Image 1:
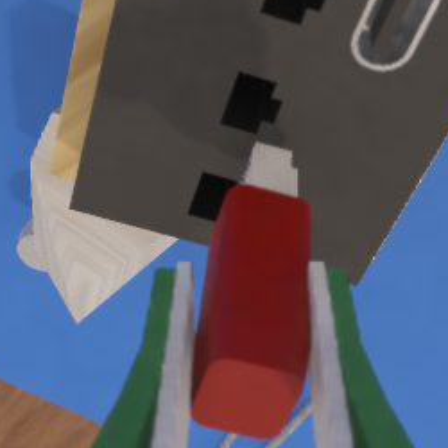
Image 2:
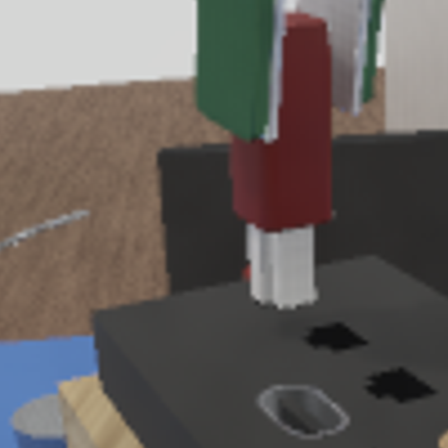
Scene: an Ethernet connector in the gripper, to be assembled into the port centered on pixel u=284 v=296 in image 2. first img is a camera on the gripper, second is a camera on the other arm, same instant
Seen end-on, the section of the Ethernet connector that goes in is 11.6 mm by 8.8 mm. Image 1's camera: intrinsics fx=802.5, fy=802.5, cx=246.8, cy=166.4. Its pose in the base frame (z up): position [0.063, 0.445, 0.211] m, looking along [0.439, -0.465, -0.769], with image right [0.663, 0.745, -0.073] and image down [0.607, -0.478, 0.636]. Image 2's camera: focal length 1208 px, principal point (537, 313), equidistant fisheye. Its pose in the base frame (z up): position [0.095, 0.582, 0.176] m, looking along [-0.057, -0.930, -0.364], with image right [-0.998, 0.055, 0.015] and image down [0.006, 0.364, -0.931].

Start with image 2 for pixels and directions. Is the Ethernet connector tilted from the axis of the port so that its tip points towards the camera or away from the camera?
away
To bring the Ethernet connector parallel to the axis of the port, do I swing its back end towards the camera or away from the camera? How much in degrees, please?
away, 2.5 deg
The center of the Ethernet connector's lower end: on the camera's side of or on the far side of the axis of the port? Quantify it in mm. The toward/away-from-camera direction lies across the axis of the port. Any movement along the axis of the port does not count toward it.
camera's side, 16.8 mm
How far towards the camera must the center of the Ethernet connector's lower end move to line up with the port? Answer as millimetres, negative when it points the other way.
-16.8
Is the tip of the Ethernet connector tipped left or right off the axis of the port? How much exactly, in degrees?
left, 1.5 deg
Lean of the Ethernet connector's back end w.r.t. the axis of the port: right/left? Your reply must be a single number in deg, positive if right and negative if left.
1.5
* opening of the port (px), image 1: (211, 198)
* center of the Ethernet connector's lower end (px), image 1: (264, 170)
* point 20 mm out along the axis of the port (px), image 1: (199, 273)
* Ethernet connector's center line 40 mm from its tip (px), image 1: (250, 343)
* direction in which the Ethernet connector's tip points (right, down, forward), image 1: [0.07, -0.60, 0.80]
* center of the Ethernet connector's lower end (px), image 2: (284, 294)
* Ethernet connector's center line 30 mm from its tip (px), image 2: (280, 132)
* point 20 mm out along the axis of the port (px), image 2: (278, 197)
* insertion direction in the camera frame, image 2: [-0.01, 0.93, 0.36]
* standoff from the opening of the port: 6.6 mm
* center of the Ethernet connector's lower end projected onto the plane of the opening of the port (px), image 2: (286, 328)
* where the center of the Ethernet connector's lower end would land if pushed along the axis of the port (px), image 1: (266, 148)
